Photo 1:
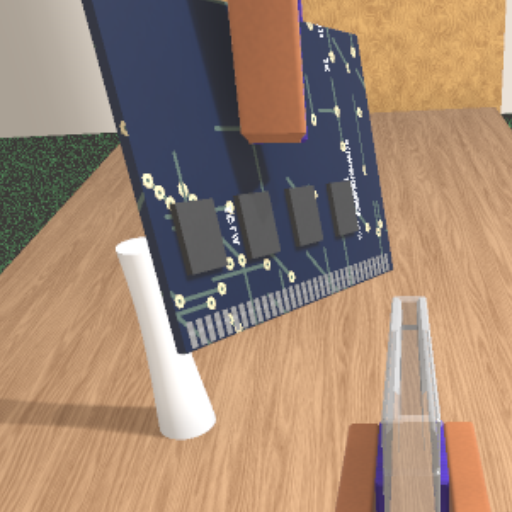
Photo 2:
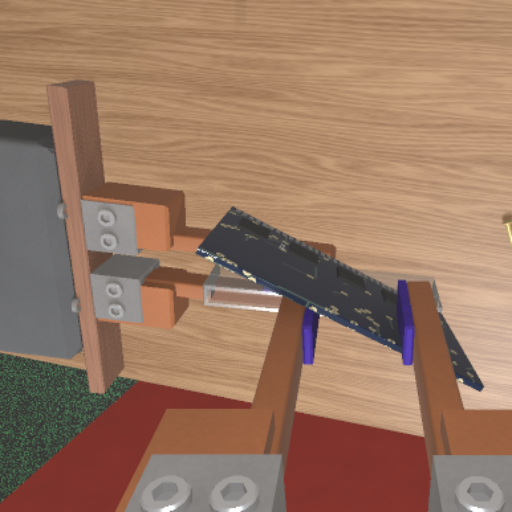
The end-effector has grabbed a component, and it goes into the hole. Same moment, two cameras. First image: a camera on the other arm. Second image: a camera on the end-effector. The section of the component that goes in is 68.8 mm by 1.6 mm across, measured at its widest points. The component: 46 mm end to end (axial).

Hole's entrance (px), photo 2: x=323, y=306
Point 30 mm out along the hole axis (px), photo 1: x=406, y=157
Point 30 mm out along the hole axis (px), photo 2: x=316, y=359
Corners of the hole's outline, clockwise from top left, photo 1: x=401, y=298, x=416, y=298, x=423, y=412, x=398, y=413
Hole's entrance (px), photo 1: x=409, y=340
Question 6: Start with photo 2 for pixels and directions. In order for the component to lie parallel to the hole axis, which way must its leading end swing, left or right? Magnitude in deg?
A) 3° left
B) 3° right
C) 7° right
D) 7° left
B
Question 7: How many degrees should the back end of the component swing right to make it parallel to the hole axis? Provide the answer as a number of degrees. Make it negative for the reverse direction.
-3
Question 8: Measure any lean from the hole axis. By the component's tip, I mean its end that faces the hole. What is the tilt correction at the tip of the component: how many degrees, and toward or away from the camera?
8° toward the camera
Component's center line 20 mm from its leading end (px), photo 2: x=344, y=286
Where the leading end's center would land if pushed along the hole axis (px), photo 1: x=313, y=336
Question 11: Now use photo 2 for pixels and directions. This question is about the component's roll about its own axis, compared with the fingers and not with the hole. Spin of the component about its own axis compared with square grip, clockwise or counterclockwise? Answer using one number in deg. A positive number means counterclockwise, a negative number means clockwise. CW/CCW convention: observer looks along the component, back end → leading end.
-29
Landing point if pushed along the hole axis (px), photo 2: x=341, y=256
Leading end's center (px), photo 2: x=341, y=264
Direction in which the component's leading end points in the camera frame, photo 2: [-0.08, -0.34, 0.94]
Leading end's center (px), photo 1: x=310, y=302
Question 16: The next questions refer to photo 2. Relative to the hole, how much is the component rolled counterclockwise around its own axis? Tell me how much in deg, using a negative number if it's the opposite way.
-23
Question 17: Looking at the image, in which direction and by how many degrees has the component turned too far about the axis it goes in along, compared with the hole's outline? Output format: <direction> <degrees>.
clockwise 23
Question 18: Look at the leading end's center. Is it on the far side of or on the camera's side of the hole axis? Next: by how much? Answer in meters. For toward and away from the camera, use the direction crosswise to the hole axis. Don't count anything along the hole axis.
0.0176 m to the camera's side
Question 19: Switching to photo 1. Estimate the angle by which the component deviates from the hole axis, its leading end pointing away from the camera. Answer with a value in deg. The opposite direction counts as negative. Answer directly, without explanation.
-4
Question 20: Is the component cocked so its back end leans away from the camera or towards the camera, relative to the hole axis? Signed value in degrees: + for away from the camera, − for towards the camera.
4
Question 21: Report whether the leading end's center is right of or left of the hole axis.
Left
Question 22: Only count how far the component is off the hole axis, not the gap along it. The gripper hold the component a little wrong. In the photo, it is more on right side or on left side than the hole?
Left side
